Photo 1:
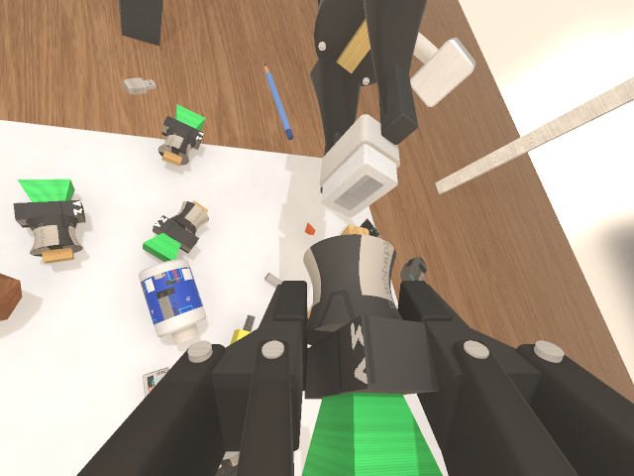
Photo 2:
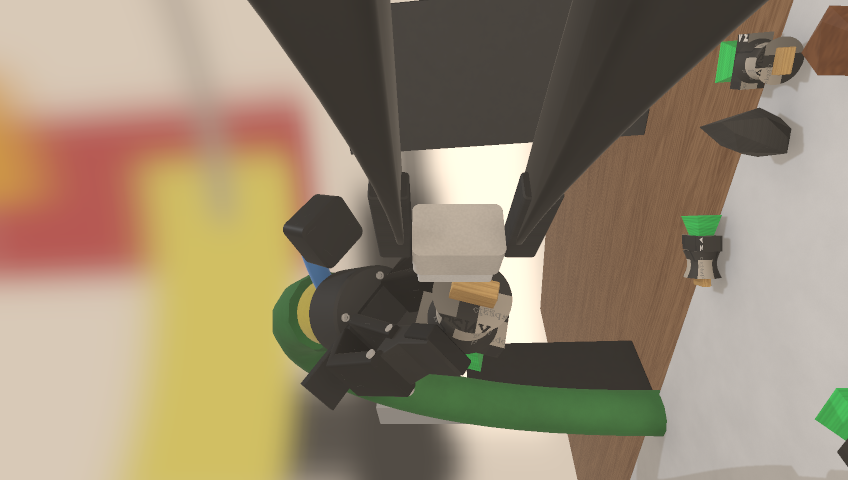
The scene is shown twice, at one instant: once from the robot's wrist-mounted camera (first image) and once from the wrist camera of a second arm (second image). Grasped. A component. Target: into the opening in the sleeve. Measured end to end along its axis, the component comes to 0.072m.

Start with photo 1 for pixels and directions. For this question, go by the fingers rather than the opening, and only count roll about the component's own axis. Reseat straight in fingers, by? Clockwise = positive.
-20°

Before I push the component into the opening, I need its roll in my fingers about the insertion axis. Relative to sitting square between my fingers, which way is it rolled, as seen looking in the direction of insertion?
Clockwise

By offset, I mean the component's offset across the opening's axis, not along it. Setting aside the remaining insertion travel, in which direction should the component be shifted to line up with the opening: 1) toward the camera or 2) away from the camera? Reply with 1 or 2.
1

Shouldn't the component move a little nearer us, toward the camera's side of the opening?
Yes

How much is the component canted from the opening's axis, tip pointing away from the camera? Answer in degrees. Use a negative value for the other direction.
+1

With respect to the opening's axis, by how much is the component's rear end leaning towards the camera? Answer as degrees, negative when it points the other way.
+1

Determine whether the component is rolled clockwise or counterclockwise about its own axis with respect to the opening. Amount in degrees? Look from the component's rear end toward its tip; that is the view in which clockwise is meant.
counterclockwise, 13°

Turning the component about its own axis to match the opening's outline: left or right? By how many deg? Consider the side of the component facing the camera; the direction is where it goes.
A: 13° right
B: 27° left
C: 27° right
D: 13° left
A

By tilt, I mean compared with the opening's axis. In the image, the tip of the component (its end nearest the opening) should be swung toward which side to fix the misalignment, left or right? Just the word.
right

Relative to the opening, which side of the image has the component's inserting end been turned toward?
Left
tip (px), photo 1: (347, 239)
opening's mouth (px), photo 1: (357, 194)
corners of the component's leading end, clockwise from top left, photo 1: (348, 224), (367, 228), (346, 252), (329, 249)
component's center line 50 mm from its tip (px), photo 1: (358, 388)
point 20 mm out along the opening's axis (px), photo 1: (356, 238)
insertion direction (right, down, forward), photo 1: [0.09, -0.84, 0.53]
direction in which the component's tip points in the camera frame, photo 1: [0.00, -0.83, 0.56]
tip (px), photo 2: (476, 285)
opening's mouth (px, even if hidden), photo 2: (454, 262)
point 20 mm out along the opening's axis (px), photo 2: (451, 282)
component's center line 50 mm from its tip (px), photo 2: (459, 328)
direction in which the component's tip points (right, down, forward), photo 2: [0.07, -0.52, -0.85]
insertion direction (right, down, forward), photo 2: [0.00, -0.47, -0.88]
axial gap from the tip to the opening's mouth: 14.6 mm
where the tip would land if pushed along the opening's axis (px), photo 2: (480, 270)
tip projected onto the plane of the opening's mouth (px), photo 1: (348, 209)

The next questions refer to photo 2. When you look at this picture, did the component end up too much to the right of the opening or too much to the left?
right

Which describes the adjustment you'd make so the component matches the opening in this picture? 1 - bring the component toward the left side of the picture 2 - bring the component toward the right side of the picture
1
